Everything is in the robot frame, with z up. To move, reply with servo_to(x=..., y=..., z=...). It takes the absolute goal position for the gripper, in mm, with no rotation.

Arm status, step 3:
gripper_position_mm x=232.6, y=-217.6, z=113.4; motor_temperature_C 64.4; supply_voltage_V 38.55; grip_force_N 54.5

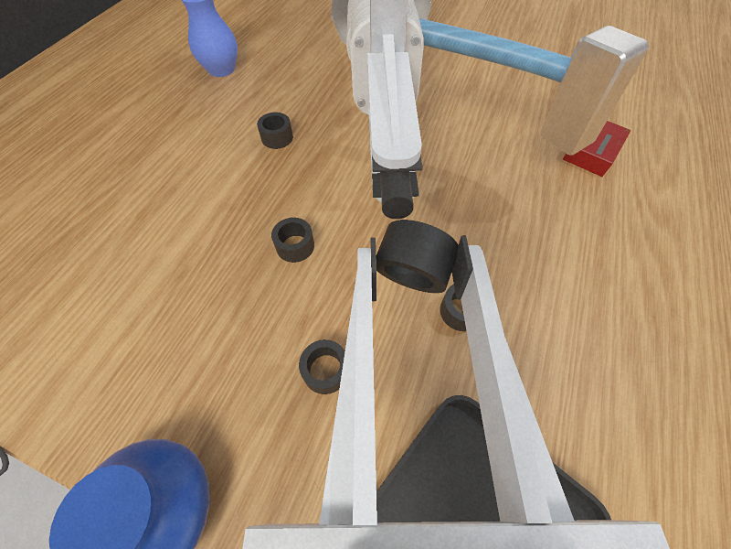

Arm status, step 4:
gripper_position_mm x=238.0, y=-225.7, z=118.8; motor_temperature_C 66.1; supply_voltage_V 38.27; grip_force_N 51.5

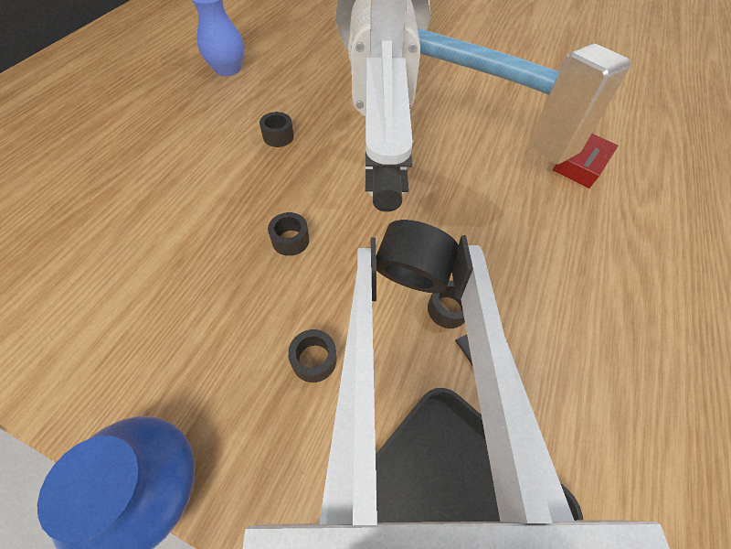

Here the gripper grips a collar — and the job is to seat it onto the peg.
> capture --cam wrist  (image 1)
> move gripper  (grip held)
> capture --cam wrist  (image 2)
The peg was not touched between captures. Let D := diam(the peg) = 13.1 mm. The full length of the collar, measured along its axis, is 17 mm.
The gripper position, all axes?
x=238.0, y=-225.7, z=118.8
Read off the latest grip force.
51.5 N
